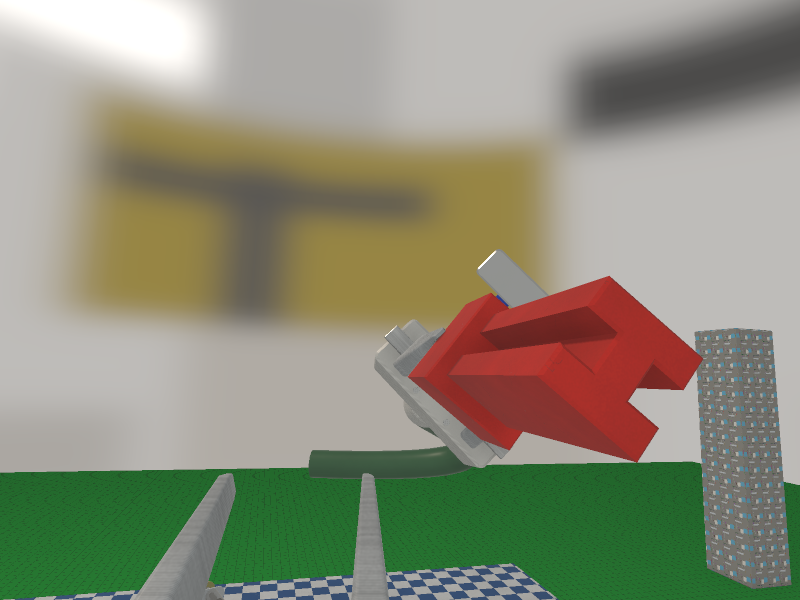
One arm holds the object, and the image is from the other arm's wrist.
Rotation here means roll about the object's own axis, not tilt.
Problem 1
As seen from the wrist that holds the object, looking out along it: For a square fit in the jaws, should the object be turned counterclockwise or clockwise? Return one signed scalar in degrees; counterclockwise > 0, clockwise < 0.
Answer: 7
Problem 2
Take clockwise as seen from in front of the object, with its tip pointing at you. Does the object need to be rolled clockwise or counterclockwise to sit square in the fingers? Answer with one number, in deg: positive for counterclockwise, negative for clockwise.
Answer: -7
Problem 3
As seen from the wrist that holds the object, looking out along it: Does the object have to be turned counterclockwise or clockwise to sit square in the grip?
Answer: Counterclockwise
